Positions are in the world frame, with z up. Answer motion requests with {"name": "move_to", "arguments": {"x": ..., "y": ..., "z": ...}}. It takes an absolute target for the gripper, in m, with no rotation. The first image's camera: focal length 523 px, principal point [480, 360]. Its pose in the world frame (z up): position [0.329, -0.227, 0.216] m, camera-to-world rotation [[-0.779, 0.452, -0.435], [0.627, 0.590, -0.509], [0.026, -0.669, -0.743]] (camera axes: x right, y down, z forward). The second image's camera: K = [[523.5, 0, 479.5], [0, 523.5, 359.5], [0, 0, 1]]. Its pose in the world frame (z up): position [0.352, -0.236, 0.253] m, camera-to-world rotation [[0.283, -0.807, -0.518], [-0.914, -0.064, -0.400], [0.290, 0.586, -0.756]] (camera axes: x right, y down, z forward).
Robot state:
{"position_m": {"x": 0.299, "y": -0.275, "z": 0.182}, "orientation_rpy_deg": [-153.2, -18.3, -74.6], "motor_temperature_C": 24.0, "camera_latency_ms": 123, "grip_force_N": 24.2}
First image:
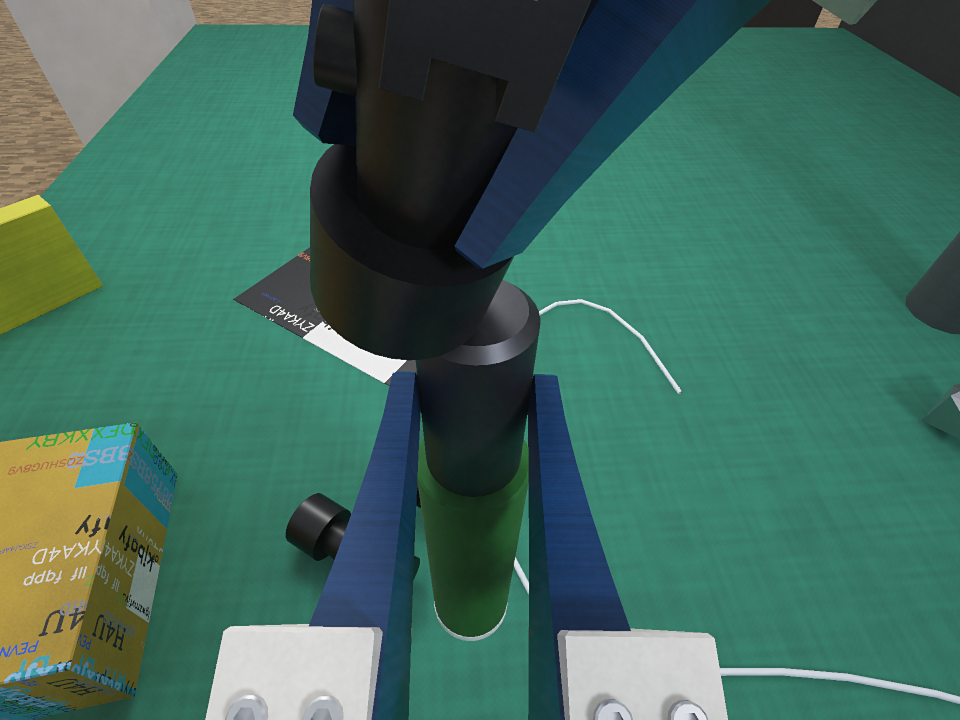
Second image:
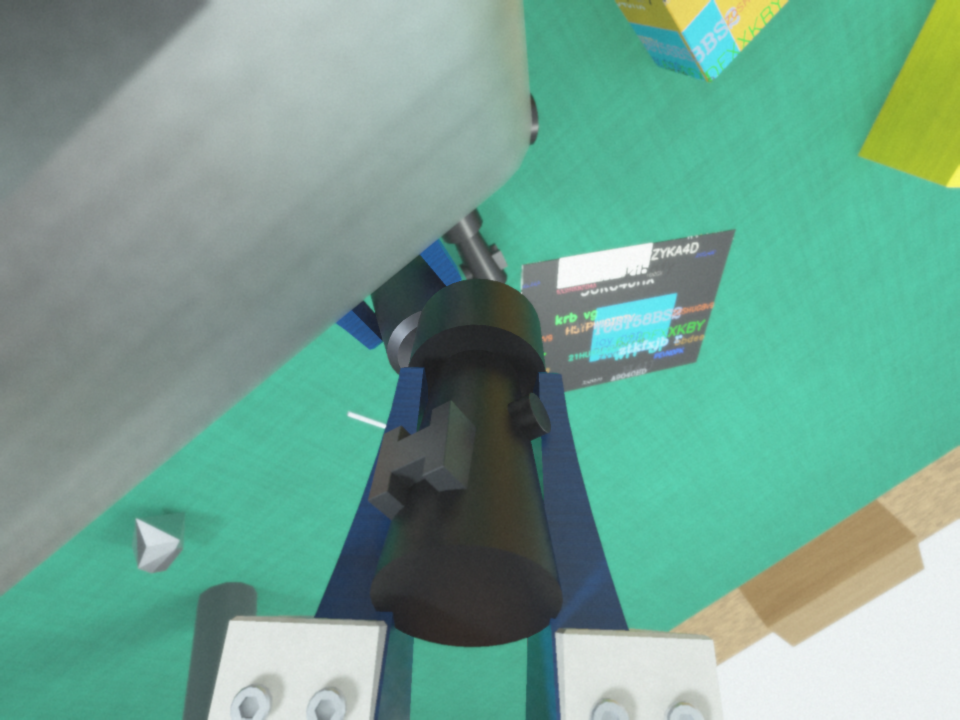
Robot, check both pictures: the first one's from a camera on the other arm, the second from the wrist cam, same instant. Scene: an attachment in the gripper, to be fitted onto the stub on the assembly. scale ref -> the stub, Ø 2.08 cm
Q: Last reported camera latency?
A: 123 ms
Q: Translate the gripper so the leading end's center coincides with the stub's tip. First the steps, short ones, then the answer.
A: Now at {"x": 0.299, "y": -0.275, "z": 0.182}
Move by {"x": -0.009, "y": 0.007, "z": -0.005}
x: 0.299 - 0.009 = 0.290
y: -0.275 + 0.007 = -0.268
z: 0.182 - 0.005 = 0.177
=> {"name": "move_to", "arguments": {"x": 0.290, "y": -0.268, "z": 0.177}}
